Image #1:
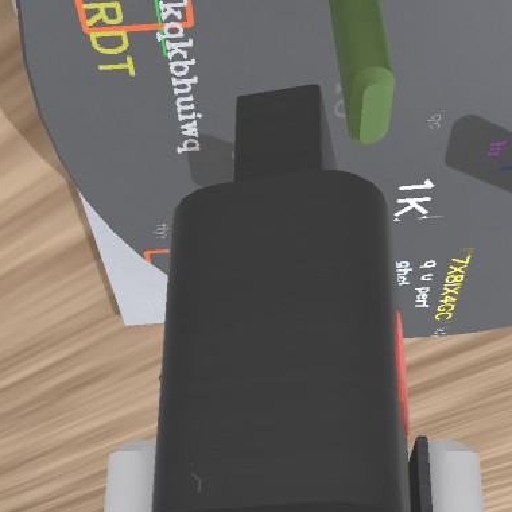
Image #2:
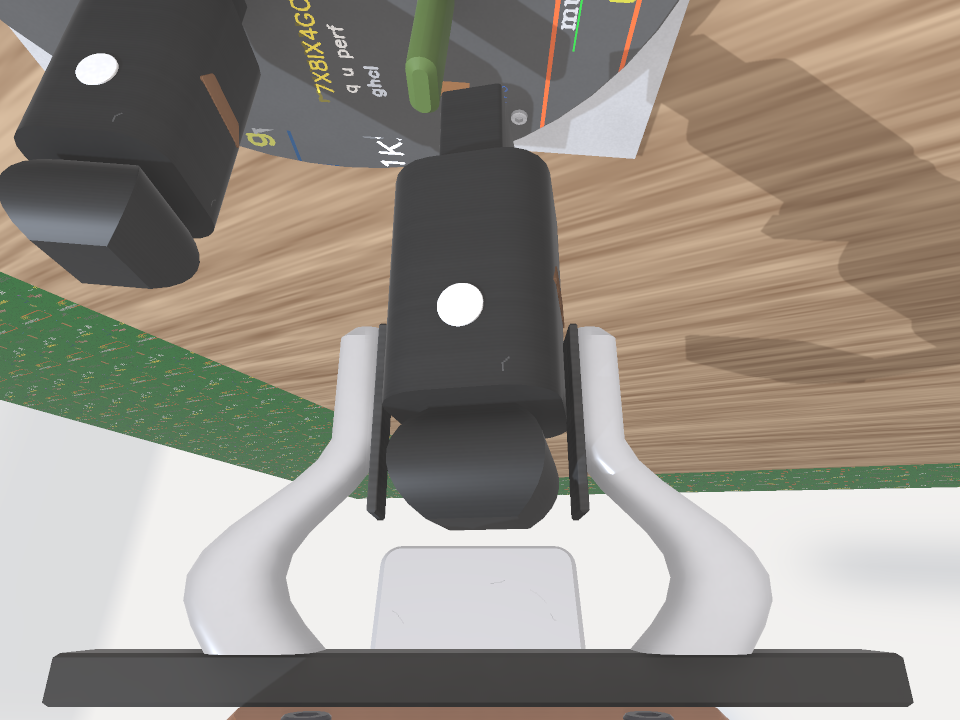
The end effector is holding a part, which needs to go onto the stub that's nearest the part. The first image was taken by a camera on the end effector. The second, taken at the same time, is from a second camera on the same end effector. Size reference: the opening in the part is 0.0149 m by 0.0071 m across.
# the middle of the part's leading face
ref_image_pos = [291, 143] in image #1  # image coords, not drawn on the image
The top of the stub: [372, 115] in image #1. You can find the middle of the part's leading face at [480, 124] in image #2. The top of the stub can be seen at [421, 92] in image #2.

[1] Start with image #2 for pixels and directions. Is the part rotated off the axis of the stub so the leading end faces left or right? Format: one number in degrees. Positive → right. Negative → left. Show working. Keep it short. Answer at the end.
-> Leading end at [480, 124]
50 mm back along its center line: [480, 365]
If it were straight, that would be at [452, 363]
The difference has a component of 28.2 px right
At about 6.16 px/mm, that's 28.2 / 6.16 = 4.6 mm
Its tail end leans asin(4.6 / 50) = 5° that way, so its leading end points left
Final answer: -5

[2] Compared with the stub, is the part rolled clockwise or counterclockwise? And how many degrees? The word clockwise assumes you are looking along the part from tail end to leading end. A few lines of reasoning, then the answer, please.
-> Across its leading end, its midline runs from [452, 128] to [509, 120]
Matched to the stub, that would run from [451, 124] to [509, 124]
So it's rolled about 11° counterclockwise
Final answer: 11° counterclockwise

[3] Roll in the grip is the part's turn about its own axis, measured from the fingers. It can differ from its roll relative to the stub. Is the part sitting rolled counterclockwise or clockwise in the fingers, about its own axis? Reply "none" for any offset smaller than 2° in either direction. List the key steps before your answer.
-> Across its leading end, its midline runs from [452, 128] to [509, 120]
Square in the fingers, that would run from [451, 124] to [509, 124]
So it's rolled about 11° counterclockwise
Final answer: counterclockwise

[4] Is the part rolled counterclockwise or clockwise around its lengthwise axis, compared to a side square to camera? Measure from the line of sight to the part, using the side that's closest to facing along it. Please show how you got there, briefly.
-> Across its leading end, its midline runs from [452, 128] to [509, 120]
Square to the camera, that would run from [451, 124] to [509, 124]
So it's rolled about 11° counterclockwise
Final answer: counterclockwise

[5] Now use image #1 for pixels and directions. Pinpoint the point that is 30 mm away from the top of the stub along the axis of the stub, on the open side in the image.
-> [401, 291]

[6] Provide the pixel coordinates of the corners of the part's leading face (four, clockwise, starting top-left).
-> [234, 95], [319, 81], [341, 185], [267, 195]

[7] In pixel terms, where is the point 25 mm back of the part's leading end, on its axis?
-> [291, 295]

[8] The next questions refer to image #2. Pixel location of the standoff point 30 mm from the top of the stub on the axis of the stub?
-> [400, 220]

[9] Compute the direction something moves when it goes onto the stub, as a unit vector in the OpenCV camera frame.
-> [0.09, -0.92, 0.38]

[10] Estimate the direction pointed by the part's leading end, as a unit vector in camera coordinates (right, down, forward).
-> [0.00, -0.93, 0.38]

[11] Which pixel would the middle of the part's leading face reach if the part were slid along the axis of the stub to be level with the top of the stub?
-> [483, 102]

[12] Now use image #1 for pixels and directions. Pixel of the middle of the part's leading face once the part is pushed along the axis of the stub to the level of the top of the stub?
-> [288, 113]
